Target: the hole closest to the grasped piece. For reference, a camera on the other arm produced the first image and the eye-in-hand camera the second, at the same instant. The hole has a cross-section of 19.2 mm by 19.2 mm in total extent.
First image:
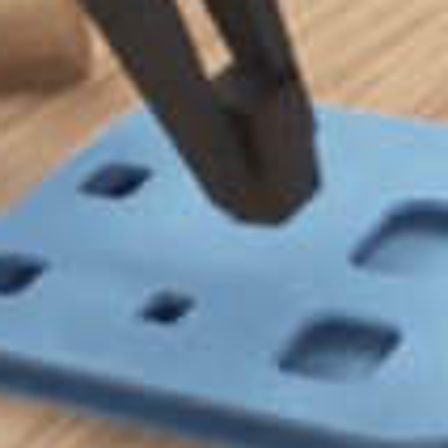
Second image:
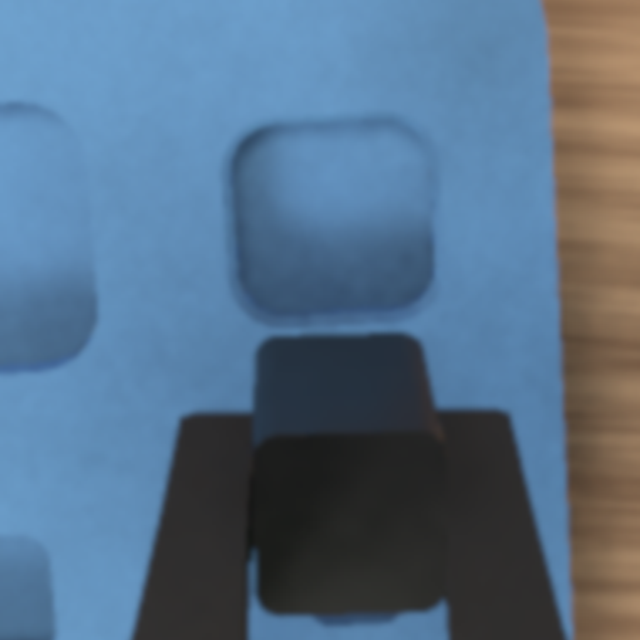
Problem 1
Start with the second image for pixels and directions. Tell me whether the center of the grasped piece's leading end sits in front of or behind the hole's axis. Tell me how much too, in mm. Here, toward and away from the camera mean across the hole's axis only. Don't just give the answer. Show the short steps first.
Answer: The second image: leading end at (340, 414), hole at (333, 221)
The first image: leading end at (271, 197), hole at (338, 345)
Let g be the gap along the axis, d the offset away from the second image's camera, and s the offset to the right in the second image
s ≈ 0.4 mm
In the second image it looks 15.8 mm out along the axis: 0.29 g + 0.96 d = 15.8
In the first image it looks 25.5 mm out along the axis: 0.83 g + 0.34 d - 0.45 s = 25.5
Solving: g = 27.6 mm, d = 8.1 mm
So: 8.1 mm behind

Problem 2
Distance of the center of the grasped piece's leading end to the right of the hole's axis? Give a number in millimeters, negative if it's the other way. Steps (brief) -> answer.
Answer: Leading end at (340, 414), hole at (333, 221)
Gap along the axis ≈ 27.7 mm
Pushed straight in, it lands at (338, 301)
Its miss has a component of 4.0 px to the right
Scale that way ≈ 10.38 px/mm
Offset = 4.0 / 10.38 = 0.4 mm
So: 0.4

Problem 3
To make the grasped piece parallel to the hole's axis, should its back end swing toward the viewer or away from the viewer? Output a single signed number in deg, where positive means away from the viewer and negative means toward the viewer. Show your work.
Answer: If it were straight, the grasped piece would be seen about 22° from end-on
It's seen about 23° from end-on
Its back end leans 23 - 22 = 1° away from the viewer, so its leading end points toward the viewer
So: -1

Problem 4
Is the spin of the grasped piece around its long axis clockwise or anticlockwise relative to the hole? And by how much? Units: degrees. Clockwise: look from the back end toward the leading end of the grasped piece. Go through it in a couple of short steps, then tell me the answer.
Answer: Across its leading end, its midline runs from (255, 416) to (425, 412)
Matched to the hole, that would run from (255, 420) to (425, 409)
So it's rolled about 2° clockwise
So: 2 degrees clockwise
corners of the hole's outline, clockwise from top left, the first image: (318, 306), (410, 325), (360, 386), (264, 365)
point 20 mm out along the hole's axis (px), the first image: (320, 246)
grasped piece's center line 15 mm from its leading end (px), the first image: (253, 114)
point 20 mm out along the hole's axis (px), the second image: (334, 289)
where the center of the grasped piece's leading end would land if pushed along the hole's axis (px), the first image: (299, 337)
